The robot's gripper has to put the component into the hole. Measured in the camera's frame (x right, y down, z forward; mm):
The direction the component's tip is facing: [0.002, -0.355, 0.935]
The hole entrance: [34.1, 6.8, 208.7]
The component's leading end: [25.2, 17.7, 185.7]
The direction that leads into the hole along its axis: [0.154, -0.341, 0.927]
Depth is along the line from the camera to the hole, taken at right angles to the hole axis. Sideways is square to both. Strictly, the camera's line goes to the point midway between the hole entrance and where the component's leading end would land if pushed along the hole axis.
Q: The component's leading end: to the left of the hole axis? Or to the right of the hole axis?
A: left

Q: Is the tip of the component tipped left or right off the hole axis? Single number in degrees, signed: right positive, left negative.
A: -9

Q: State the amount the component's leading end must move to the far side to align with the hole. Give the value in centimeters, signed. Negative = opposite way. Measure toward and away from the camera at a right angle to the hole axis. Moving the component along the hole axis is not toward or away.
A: -0.22

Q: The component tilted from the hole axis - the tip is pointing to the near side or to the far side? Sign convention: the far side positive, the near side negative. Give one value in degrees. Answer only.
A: -1
